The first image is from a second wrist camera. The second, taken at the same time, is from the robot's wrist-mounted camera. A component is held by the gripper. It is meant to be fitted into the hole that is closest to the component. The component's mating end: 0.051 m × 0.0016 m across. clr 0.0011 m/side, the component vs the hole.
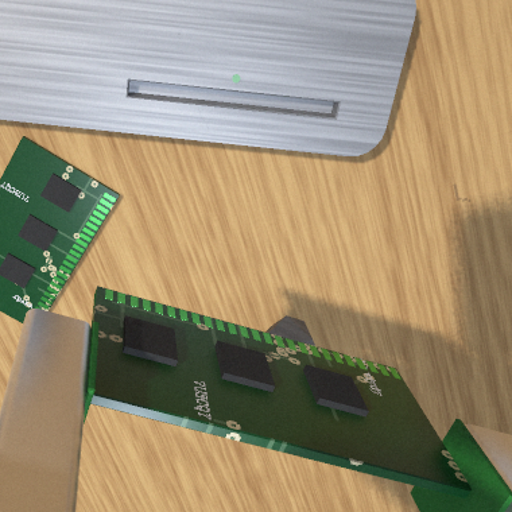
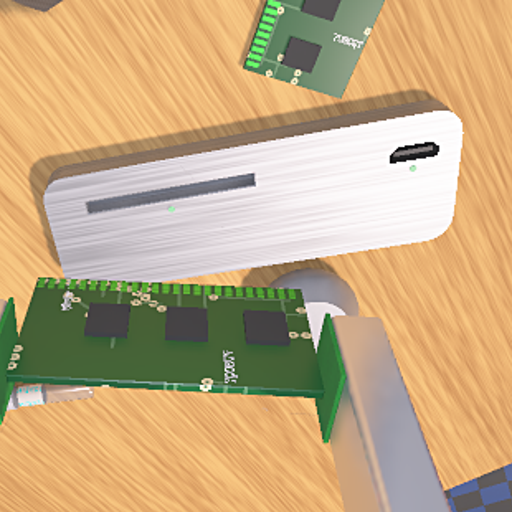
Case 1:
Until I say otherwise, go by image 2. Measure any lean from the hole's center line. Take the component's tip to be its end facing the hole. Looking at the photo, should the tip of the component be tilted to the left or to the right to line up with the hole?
To the left.

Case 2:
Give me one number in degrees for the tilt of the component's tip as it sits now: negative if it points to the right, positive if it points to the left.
-3°

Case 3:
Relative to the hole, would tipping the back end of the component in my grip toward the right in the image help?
Yes

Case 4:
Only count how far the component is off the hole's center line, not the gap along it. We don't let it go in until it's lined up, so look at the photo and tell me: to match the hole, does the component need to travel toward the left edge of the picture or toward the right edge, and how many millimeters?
Toward the right edge, 1 mm

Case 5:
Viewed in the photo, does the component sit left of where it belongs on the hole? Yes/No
Yes

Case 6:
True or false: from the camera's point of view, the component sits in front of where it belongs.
True

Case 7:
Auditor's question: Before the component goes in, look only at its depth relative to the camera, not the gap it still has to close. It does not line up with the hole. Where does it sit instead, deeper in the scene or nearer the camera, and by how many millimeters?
Nearer the camera, 20 mm

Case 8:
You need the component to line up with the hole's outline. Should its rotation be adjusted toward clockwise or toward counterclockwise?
It should be adjusted toward counterclockwise.
